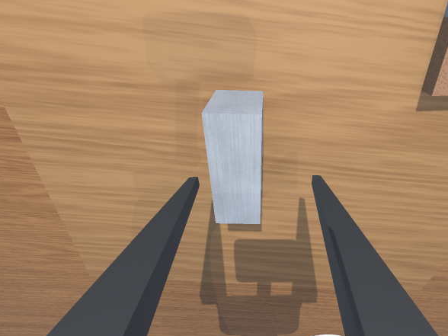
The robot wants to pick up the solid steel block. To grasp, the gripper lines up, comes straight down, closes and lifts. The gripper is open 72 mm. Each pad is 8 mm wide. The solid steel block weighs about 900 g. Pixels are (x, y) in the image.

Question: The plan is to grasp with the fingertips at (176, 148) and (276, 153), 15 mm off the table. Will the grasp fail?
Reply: No.
